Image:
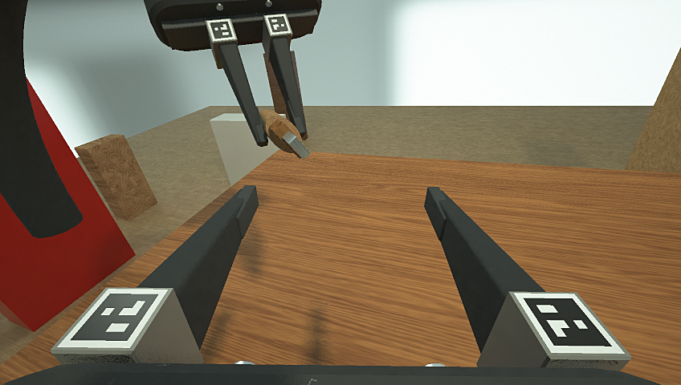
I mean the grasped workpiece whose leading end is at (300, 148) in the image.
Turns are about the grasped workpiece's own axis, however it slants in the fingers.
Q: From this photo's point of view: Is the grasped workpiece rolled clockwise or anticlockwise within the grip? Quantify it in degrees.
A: Anticlockwise, 31°
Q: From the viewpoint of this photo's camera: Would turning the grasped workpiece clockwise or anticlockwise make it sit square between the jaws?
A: Clockwise
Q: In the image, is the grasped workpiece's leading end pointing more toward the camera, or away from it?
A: Toward
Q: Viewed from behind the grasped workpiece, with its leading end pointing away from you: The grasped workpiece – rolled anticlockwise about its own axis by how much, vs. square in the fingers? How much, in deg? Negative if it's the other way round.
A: -31
